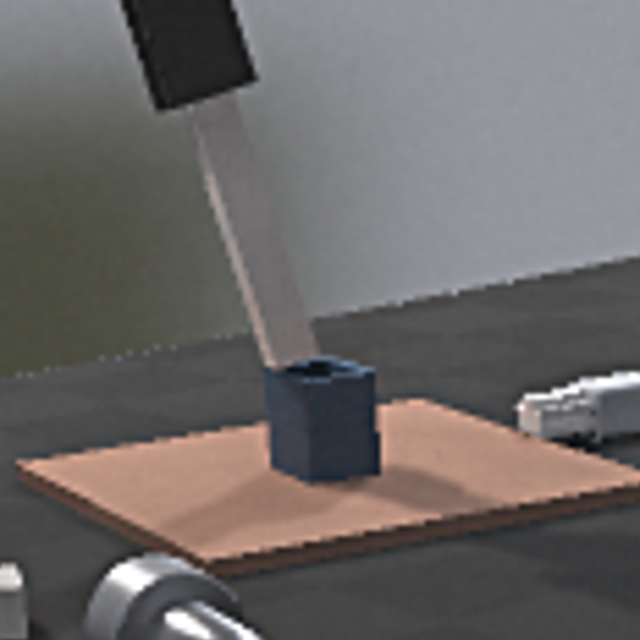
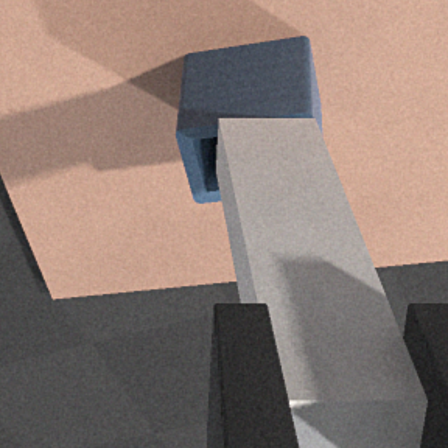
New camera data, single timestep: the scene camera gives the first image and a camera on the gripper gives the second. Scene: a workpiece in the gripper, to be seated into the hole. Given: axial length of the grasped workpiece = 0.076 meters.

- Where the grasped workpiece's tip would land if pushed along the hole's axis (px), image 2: (265, 136)
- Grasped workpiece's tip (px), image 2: (265, 145)
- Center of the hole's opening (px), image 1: (318, 369)
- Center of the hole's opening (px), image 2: (251, 160)
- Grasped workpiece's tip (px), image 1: (292, 360)
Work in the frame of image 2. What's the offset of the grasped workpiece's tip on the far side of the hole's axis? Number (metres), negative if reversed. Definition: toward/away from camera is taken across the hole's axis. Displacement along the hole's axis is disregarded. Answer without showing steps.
-0.0054
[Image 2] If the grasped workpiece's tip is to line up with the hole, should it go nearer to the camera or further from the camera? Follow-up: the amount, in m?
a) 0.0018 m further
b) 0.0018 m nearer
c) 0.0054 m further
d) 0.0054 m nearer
c
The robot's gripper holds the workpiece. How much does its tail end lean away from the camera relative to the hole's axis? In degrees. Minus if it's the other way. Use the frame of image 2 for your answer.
-13.0
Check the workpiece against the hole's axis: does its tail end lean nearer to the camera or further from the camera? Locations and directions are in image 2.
Nearer
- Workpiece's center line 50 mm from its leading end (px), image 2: (311, 307)
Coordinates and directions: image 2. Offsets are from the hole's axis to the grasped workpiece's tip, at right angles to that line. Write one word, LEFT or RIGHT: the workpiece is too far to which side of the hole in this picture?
RIGHT
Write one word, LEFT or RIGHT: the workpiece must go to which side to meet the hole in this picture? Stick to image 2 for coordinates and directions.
LEFT
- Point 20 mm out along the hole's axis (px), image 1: (312, 283)
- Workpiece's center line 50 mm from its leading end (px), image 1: (225, 155)
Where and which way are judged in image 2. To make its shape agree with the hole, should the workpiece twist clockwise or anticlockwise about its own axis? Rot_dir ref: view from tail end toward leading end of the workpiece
Anticlockwise
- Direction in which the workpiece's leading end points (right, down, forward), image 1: [0.31, 0.95, -0.02]
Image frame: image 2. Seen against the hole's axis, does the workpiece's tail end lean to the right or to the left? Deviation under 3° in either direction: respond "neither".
Right
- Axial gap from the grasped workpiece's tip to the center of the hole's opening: 0.0023 m
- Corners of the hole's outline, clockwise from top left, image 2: (191, 140), (298, 125), (309, 179), (206, 192)
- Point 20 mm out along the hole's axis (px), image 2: (249, 237)
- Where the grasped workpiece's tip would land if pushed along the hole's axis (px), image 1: (293, 370)
